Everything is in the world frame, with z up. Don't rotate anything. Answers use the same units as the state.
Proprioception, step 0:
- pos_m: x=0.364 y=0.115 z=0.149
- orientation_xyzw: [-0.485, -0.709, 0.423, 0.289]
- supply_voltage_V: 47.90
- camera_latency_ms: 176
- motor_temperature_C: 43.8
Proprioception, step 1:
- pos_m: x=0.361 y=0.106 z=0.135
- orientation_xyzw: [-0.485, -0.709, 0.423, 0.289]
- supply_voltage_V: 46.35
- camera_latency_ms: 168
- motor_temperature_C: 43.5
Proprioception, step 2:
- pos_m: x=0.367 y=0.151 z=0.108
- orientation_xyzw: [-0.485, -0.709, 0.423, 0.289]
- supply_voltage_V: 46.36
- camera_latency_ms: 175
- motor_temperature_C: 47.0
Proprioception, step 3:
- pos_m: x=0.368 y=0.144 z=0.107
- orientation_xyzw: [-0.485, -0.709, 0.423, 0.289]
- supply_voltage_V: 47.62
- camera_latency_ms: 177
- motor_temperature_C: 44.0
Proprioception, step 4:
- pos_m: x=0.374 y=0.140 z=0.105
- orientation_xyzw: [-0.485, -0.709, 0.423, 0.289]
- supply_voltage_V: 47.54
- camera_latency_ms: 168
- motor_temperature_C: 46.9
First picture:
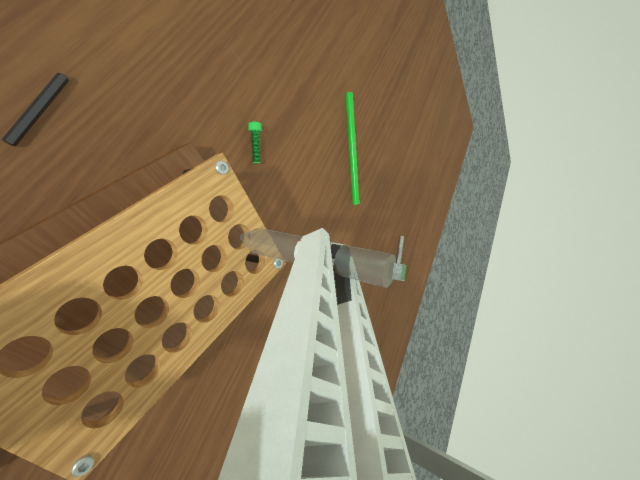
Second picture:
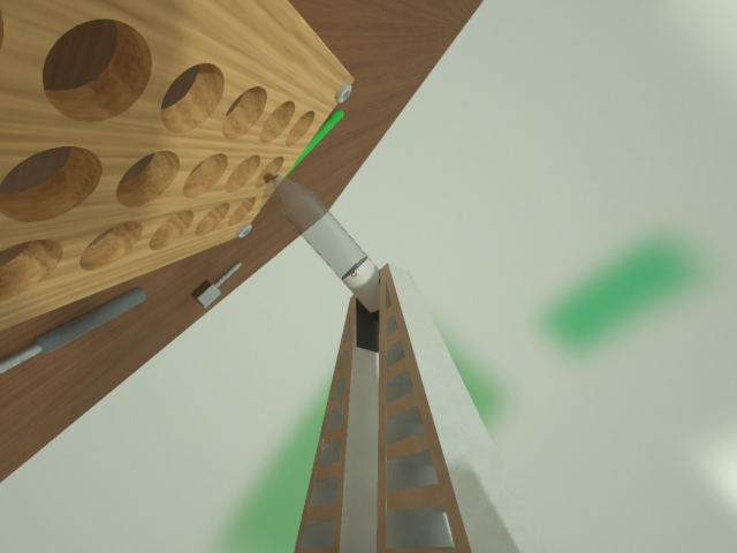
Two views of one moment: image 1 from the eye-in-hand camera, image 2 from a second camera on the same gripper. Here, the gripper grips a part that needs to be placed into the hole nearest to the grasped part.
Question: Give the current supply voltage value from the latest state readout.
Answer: 47.54 V
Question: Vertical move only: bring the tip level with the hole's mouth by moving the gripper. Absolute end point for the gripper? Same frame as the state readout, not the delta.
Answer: x=0.374 y=0.140 z=0.103
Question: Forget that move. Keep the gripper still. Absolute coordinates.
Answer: x=0.374 y=0.140 z=0.105
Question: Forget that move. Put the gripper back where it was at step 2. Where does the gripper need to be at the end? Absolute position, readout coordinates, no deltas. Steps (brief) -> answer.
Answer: Now at x=0.374 y=0.140 z=0.105
Move by x=-0.007 y=0.011 z=0.003
x: 0.374 - 0.007 = 0.367
y: 0.140 + 0.011 = 0.151
z: 0.105 + 0.003 = 0.108
Answer: x=0.367 y=0.151 z=0.108
